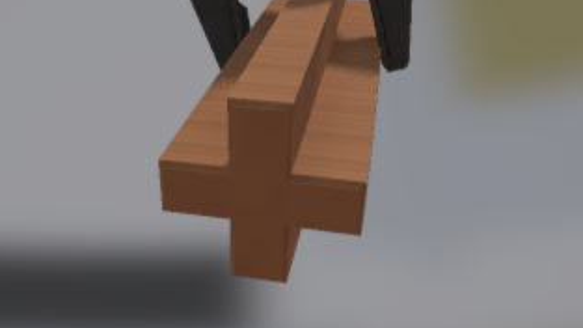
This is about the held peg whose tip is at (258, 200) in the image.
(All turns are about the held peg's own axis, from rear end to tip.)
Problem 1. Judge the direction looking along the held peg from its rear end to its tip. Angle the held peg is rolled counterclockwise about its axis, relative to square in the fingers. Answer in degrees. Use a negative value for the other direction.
+18.2
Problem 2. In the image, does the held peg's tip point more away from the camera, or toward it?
Toward
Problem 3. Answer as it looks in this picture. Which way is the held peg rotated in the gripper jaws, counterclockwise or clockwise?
Clockwise
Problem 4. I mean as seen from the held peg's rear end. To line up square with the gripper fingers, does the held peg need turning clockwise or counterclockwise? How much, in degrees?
Clockwise, 18.2 degrees
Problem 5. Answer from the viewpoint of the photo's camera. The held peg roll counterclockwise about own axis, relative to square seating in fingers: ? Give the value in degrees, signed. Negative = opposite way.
-18.2
